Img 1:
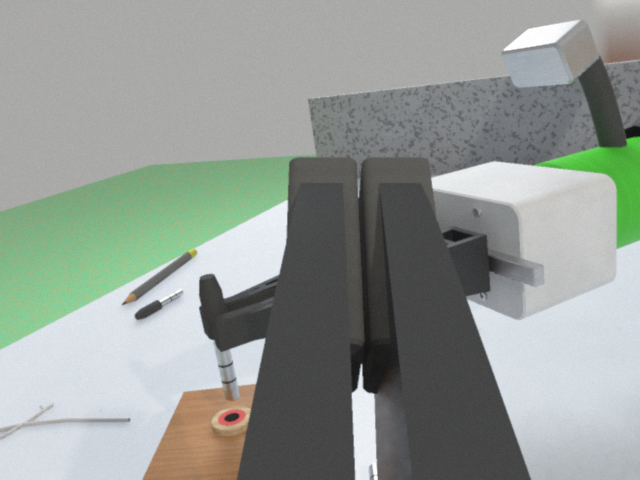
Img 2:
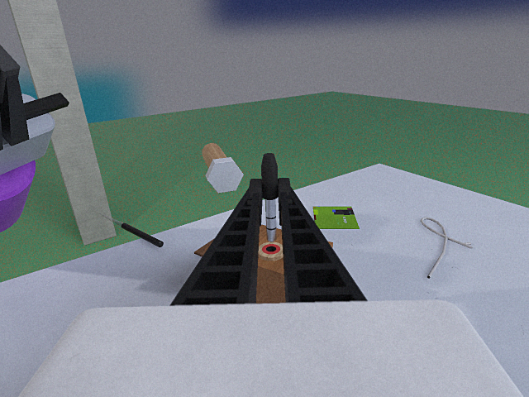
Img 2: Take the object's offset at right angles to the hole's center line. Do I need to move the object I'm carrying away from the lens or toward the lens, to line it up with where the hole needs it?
I need to move it away from the lens.
